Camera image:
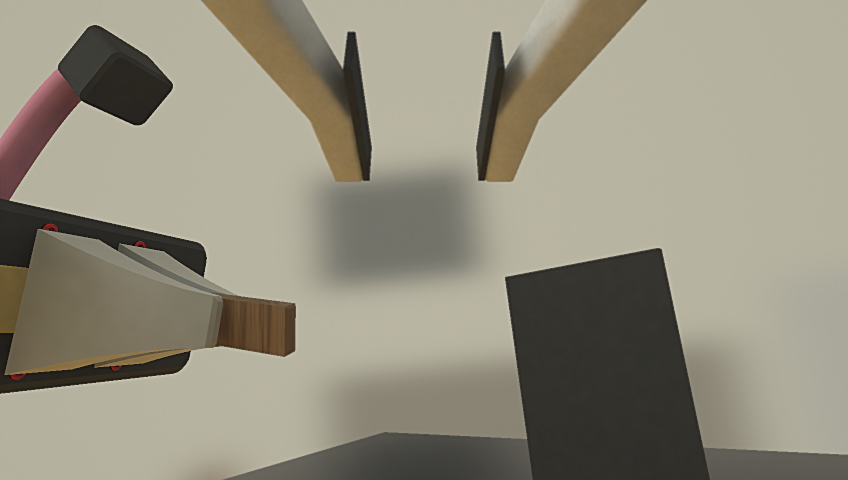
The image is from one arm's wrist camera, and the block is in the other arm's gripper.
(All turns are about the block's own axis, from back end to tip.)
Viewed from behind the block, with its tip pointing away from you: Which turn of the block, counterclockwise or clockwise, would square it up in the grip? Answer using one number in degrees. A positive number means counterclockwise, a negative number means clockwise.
14.7
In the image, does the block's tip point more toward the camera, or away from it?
Toward
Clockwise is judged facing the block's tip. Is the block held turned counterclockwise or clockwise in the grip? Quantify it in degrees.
14.7 deg counterclockwise
